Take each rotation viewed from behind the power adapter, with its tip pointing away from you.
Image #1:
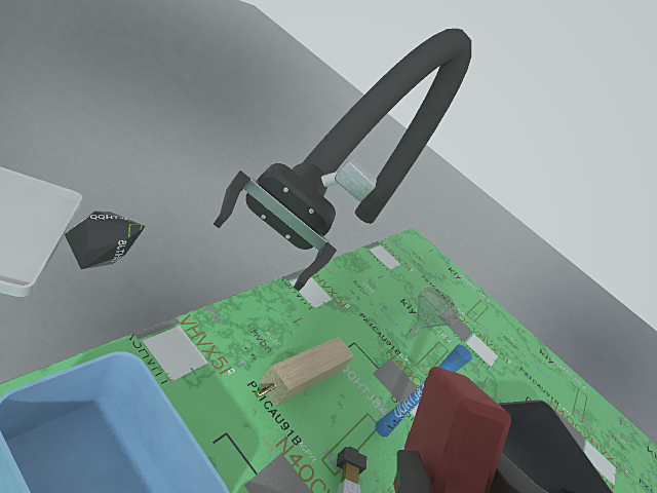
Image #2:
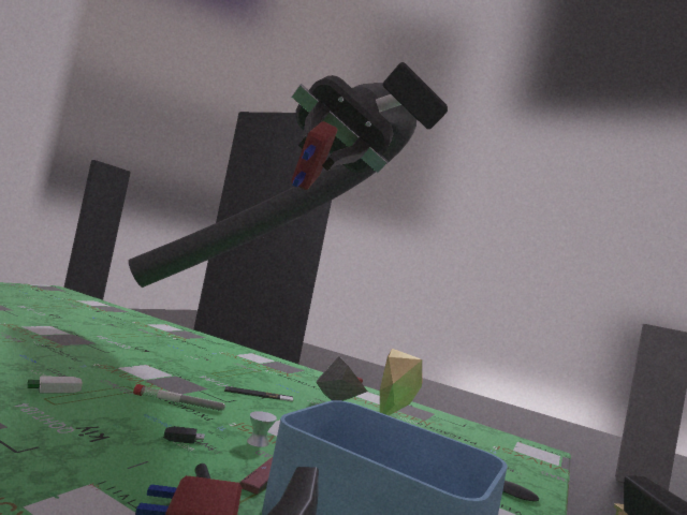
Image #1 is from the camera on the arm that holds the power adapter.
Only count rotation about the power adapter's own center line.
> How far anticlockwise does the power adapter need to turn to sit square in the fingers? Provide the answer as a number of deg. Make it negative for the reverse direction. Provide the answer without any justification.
+16.7

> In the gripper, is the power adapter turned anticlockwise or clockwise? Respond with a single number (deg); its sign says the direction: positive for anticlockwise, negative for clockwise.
-16.7
